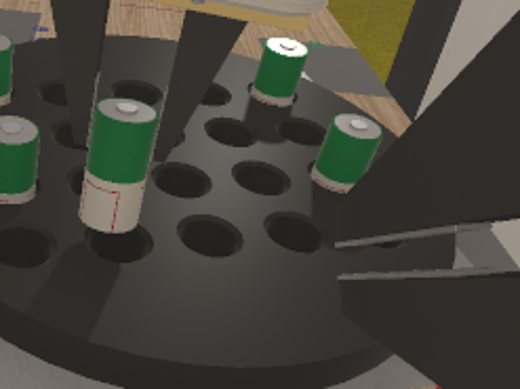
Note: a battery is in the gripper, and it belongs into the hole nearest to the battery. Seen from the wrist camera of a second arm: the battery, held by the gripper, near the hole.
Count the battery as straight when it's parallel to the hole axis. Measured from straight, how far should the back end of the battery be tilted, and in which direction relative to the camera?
8°, toward the camera
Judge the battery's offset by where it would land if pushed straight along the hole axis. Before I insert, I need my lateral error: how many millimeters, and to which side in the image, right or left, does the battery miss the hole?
6 mm, left
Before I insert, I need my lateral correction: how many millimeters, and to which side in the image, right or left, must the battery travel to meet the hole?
6 mm, right
